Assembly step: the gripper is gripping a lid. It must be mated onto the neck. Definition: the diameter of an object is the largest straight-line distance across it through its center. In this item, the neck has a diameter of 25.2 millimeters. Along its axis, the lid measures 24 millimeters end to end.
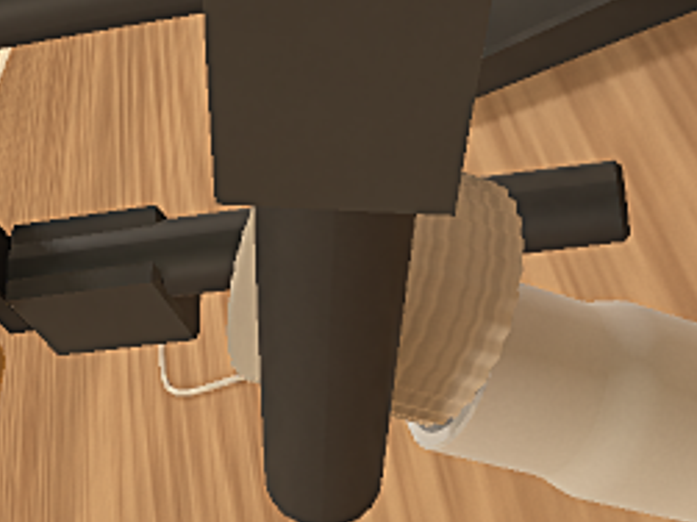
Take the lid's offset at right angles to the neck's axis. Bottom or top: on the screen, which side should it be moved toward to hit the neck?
bottom

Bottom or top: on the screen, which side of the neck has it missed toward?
top

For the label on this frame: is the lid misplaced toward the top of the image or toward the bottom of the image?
Top

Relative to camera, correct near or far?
Far

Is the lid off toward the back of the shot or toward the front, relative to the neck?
Toward the front
